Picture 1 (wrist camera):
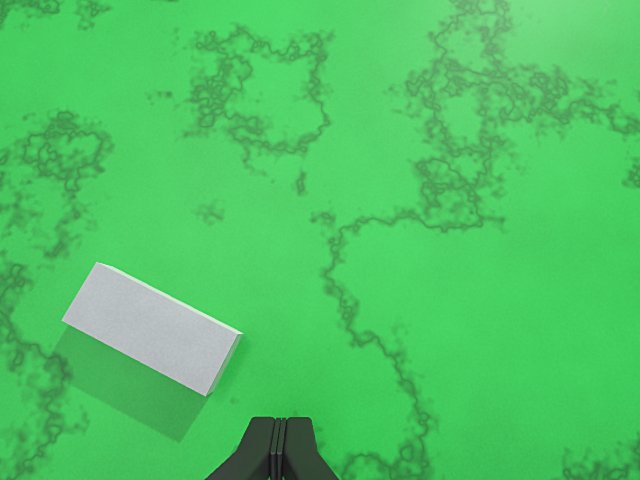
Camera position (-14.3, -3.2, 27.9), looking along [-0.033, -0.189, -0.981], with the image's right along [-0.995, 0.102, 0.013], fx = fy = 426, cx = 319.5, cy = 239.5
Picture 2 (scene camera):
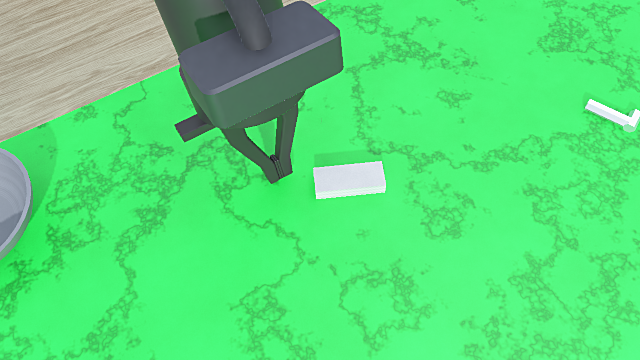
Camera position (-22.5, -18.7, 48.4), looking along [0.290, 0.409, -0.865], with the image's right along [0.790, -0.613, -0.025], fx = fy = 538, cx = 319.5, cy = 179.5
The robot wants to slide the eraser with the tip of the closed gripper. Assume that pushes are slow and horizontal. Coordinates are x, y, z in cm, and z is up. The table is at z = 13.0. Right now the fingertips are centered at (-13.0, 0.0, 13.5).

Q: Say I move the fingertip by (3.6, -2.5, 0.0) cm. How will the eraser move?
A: It slides, and turns clockwise by about 20° (seen from above).
